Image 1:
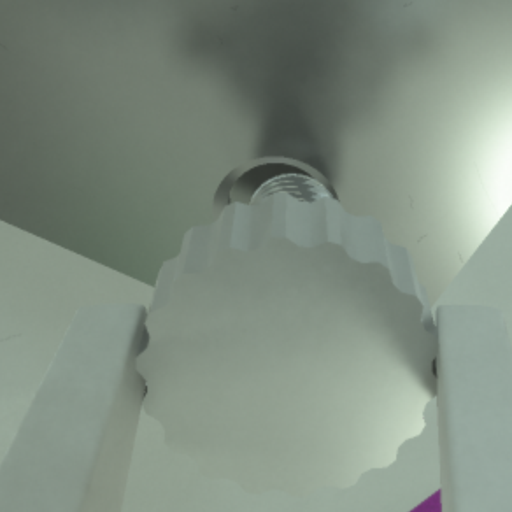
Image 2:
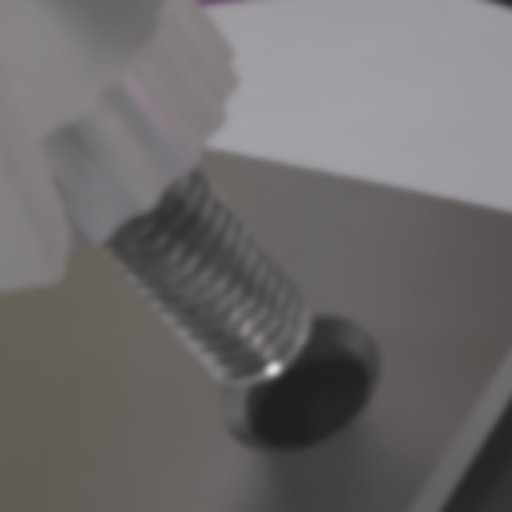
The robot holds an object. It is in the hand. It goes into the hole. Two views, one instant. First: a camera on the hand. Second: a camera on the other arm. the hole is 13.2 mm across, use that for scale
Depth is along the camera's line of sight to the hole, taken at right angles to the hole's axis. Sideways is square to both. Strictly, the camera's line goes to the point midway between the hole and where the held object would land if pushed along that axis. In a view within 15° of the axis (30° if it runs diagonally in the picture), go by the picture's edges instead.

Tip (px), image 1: (292, 215)
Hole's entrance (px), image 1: (276, 213)
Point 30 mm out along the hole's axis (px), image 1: (262, 356)
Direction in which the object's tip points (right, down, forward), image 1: [-0.07, -0.47, 0.88]
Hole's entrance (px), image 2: (299, 382)
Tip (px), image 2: (261, 341)
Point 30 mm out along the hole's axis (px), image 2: (176, 173)
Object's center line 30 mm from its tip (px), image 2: (91, 132)
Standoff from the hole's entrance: 4.3 mm
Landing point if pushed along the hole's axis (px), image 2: (277, 368)
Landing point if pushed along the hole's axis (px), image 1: (294, 198)

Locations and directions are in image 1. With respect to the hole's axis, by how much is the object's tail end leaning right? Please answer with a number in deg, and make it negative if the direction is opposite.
+1

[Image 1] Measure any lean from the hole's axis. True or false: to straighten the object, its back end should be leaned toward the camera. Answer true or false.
false

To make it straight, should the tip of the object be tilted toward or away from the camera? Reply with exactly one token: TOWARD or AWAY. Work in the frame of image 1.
TOWARD

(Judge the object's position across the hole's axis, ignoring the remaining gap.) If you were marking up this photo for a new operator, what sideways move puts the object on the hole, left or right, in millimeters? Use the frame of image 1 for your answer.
Left, 2.1 mm

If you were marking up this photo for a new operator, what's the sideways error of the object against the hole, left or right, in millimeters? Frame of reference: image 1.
Right, 2.1 mm

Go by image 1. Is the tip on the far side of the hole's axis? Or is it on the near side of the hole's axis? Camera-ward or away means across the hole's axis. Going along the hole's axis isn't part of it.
Near side

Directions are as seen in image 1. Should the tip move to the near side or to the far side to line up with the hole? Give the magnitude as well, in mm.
Far side, 2.7 mm

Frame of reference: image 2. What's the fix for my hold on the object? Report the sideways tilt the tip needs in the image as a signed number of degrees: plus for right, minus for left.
-7°

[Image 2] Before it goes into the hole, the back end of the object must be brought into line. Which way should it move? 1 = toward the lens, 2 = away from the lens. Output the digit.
1

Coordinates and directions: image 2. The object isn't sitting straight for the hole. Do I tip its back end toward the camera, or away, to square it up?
Toward
